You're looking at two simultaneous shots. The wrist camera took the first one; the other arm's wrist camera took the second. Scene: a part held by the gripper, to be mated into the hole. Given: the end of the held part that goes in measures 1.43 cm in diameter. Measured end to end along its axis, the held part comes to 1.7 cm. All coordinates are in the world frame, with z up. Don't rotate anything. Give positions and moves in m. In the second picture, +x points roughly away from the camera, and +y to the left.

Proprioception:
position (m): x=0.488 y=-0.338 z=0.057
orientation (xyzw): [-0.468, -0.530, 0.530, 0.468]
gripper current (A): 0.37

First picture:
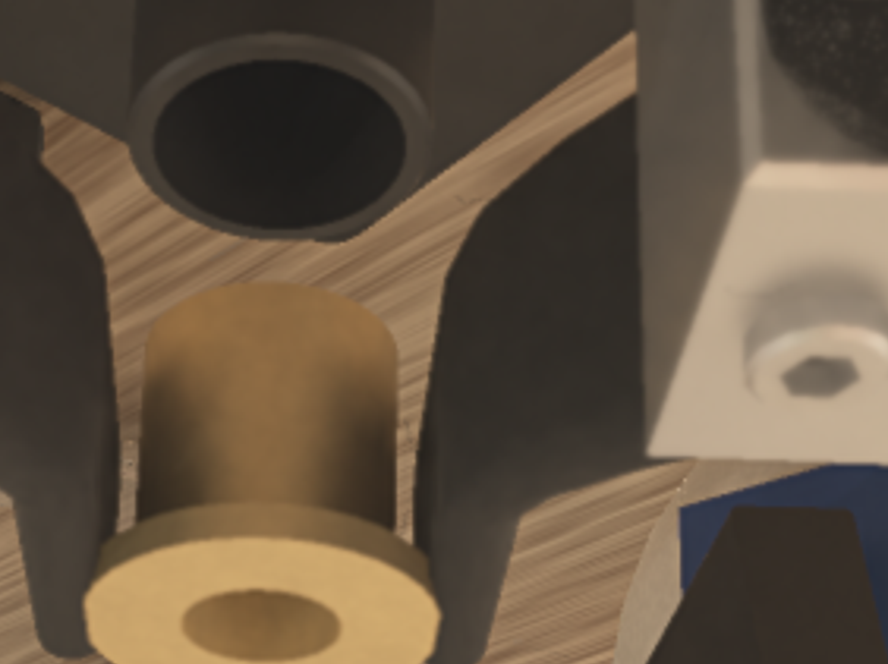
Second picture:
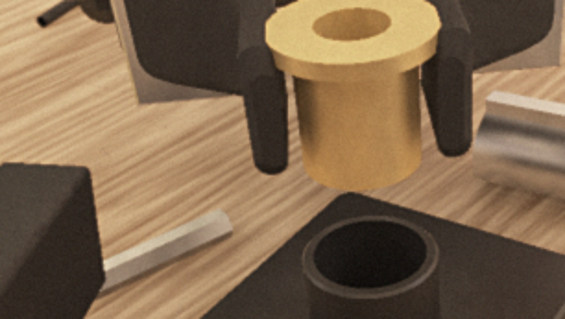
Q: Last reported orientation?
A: [-0.468, -0.530, 0.530, 0.468]
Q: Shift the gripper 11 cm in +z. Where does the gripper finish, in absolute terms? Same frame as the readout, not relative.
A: x=0.488 y=-0.338 z=0.167
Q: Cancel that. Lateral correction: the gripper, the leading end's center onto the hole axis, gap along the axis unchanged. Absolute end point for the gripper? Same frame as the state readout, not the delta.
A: x=0.488 y=-0.338 z=0.057
